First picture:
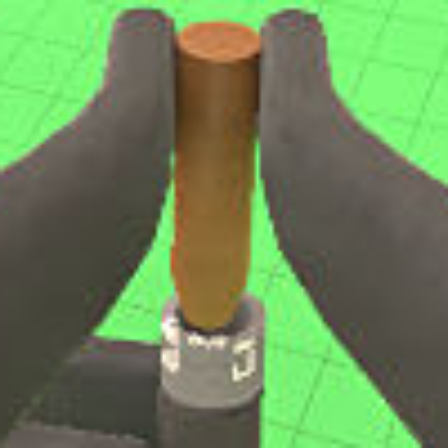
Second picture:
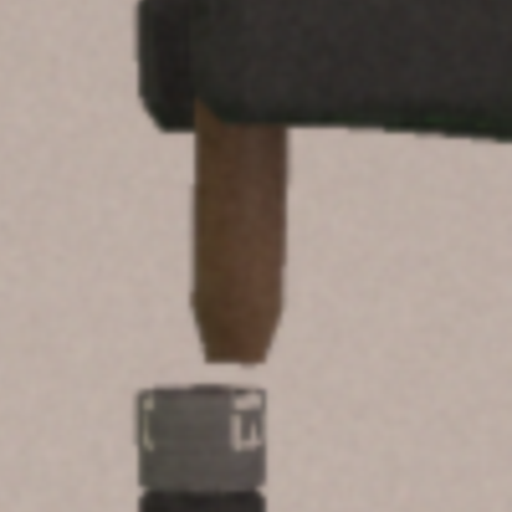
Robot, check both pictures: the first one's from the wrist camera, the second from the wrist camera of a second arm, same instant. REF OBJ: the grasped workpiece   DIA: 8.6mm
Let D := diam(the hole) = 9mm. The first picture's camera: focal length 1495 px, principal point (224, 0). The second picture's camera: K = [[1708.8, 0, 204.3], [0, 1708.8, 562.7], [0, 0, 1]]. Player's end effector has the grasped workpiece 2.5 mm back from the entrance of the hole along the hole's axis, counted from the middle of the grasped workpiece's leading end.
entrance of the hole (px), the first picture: (213, 314)
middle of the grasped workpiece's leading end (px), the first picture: (208, 312)
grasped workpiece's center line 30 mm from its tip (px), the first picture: (218, 74)
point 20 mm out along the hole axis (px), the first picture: (217, 158)
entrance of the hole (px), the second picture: (200, 391)
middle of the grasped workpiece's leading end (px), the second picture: (235, 363)
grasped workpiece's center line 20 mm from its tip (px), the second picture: (241, 139)
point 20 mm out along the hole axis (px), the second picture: (197, 168)
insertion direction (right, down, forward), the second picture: [0.02, 0.98, 0.20]
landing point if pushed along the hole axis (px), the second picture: (235, 390)
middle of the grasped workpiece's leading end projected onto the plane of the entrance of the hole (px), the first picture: (208, 331)

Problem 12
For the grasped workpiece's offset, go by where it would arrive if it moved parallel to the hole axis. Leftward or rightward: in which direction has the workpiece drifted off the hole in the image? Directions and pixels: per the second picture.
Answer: Rightward

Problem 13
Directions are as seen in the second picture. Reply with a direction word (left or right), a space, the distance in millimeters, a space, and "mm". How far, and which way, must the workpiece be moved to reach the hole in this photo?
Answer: left 3.3 mm

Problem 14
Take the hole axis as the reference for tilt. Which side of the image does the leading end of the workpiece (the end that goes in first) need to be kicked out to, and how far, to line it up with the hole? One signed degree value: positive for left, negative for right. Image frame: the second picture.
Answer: -2.3°

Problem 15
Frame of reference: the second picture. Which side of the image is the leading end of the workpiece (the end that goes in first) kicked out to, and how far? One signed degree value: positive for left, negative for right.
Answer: 2.3°

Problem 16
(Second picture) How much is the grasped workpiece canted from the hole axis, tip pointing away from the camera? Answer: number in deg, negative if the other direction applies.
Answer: -1.8
